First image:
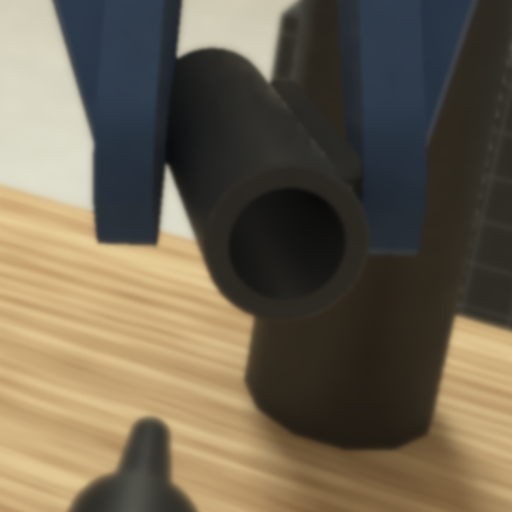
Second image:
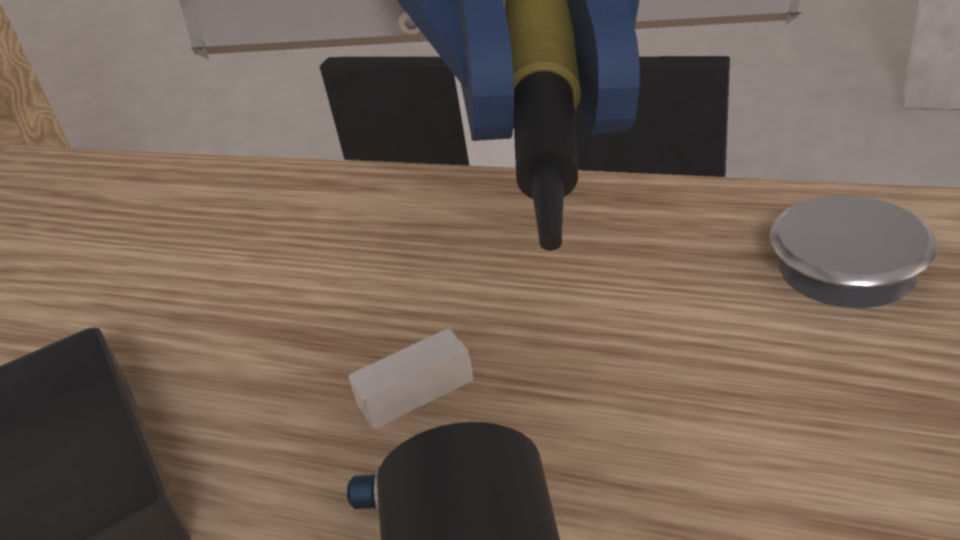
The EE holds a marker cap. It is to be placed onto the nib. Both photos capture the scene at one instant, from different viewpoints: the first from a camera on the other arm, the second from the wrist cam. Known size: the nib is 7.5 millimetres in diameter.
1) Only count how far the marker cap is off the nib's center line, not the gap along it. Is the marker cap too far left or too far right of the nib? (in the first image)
right
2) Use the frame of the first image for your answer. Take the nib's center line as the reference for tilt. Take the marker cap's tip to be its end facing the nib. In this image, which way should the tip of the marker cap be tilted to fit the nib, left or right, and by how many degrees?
Left, 10 degrees
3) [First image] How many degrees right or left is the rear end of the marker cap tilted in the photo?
10° left.
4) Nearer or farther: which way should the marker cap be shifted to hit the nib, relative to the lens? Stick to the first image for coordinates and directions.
Farther
